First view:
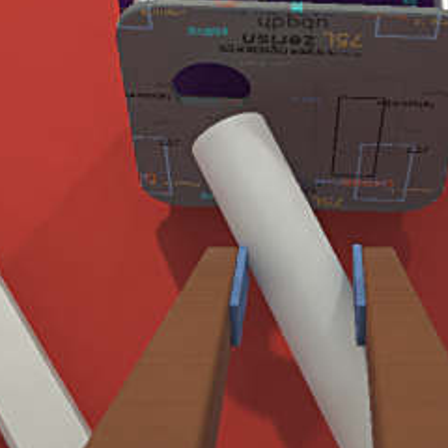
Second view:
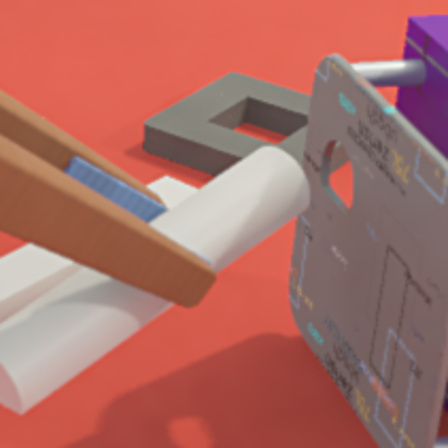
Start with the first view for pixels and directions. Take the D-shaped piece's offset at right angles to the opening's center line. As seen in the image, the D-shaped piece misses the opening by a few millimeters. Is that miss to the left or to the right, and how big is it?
To the right, 3.7 mm
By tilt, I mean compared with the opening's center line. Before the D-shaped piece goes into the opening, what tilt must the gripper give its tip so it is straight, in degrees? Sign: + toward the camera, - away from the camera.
-12°
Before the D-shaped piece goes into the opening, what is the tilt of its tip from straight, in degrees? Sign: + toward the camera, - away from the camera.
+12°
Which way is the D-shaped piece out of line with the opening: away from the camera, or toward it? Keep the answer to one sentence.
It is out of line toward the camera.
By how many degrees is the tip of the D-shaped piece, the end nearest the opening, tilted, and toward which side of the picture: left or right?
28° to the left
